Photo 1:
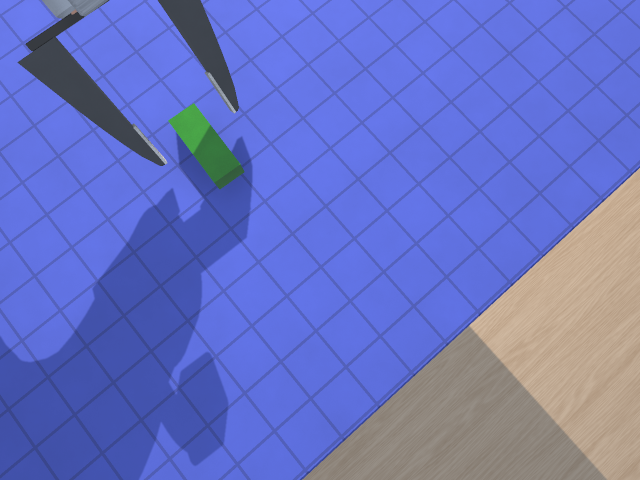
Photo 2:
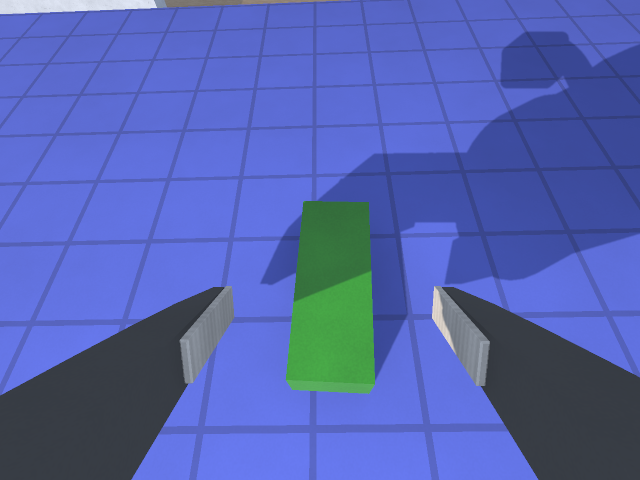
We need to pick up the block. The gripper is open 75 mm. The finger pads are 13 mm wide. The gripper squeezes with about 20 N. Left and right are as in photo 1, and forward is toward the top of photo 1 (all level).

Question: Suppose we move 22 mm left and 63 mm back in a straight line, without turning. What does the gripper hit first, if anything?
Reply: The block
